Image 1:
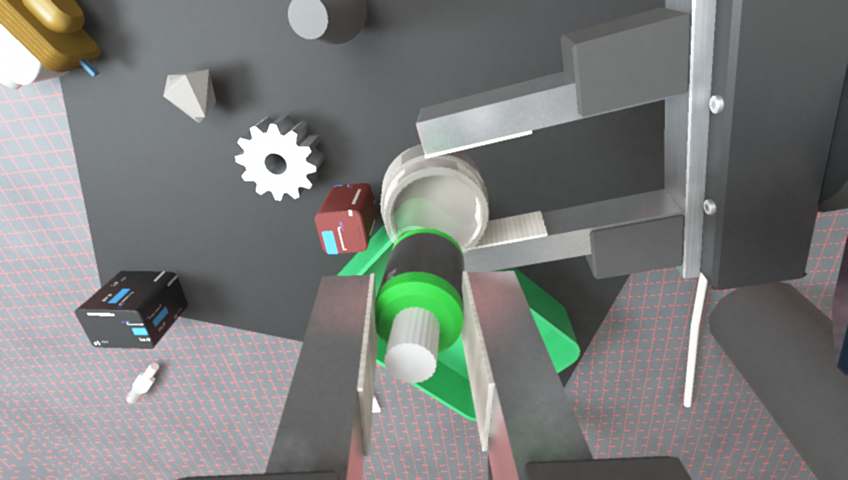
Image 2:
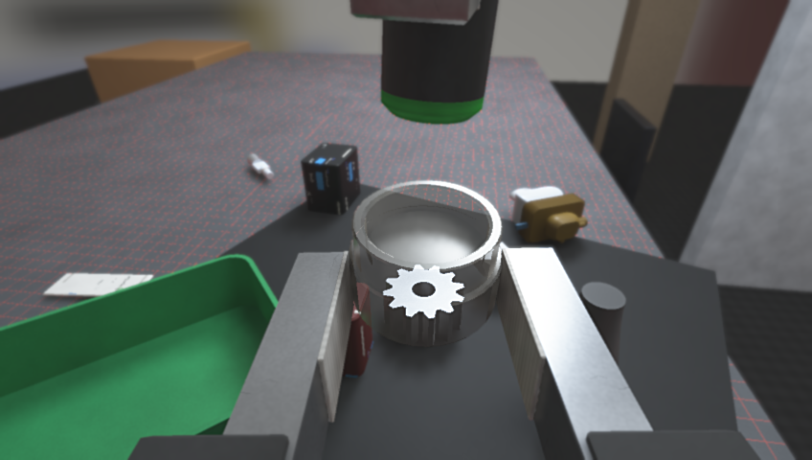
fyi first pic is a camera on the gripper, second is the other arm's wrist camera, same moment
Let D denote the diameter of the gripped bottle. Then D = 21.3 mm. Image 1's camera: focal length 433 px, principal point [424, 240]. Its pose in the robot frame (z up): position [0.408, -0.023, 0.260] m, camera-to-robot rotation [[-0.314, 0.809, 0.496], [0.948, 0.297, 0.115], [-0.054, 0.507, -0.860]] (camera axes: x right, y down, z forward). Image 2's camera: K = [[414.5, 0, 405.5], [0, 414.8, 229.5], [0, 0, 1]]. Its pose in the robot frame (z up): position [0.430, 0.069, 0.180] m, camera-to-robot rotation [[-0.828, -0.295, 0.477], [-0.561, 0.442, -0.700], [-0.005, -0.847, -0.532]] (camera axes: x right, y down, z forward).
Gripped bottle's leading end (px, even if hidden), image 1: [427, 258]
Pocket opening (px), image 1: [436, 218]
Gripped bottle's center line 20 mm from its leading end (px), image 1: [421, 297]
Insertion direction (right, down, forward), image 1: [-0.05, -0.48, 0.88]
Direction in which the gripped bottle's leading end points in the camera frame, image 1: [0.09, -0.46, 0.88]
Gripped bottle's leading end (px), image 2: [430, 112]
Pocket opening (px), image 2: [426, 218]
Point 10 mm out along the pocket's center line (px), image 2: [428, 183]
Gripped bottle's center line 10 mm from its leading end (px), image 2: [434, 62]
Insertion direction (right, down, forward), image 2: [0.00, 0.79, 0.62]
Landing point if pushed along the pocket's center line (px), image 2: [426, 207]
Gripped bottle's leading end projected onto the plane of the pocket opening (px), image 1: [423, 221]
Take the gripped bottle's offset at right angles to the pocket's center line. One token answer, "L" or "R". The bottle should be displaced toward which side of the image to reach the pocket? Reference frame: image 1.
R
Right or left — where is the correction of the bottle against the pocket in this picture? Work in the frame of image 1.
Right
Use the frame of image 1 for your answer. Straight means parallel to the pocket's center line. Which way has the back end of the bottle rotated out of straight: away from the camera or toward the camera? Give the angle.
Toward the camera, 2.0°
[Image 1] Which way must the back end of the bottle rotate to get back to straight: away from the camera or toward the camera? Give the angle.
Away from the camera, 2.0°
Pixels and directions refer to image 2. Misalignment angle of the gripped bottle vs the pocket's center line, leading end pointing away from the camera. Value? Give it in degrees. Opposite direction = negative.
-7.4
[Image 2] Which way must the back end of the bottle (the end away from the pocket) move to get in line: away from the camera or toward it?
Toward it
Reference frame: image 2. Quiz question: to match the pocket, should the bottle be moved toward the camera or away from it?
Toward it
